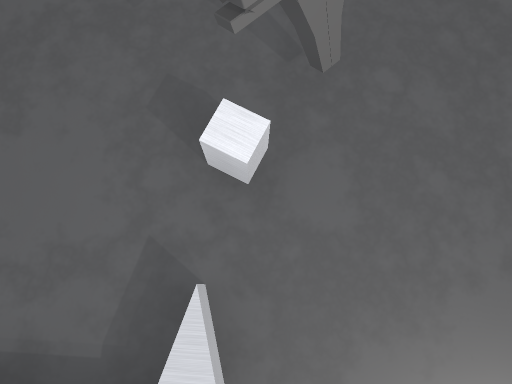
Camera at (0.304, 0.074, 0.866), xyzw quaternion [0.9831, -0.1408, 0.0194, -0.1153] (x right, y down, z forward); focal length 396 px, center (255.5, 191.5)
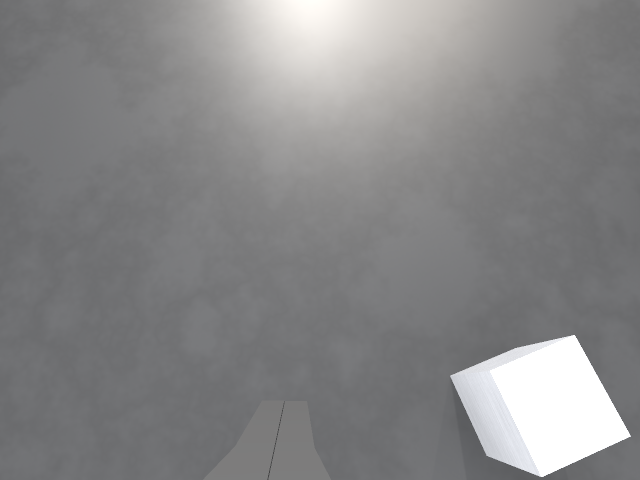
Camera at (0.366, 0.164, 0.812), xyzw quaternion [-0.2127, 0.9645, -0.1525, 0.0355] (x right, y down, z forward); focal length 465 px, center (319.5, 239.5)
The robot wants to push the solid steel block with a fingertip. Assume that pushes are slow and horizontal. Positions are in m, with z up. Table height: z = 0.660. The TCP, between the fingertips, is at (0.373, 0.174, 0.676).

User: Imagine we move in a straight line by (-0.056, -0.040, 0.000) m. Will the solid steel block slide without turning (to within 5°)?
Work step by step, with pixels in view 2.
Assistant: The push goes from (284, 416) to (527, 370).
In view 2, it goes mostly right.
The center of mass is at (526, 401).
The push's line passes above the center of mass.
Pushing right, above the center of mass, turns it clockwise.
Answer: No.

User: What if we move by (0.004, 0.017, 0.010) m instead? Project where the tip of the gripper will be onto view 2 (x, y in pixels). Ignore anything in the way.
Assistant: (237, 479)

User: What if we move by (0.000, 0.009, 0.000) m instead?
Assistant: (270, 449)
